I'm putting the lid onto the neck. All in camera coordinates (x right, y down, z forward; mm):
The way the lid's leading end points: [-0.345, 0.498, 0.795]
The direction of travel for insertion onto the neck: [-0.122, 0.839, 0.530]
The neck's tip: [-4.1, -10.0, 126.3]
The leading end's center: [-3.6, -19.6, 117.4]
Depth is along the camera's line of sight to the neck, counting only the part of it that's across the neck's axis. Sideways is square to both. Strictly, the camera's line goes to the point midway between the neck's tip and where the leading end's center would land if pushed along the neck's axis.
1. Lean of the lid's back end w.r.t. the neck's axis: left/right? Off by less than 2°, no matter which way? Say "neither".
right
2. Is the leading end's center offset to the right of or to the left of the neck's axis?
left
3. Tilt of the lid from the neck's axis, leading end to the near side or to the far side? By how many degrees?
far side, 24°
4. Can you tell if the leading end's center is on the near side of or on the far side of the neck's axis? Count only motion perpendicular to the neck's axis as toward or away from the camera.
near side
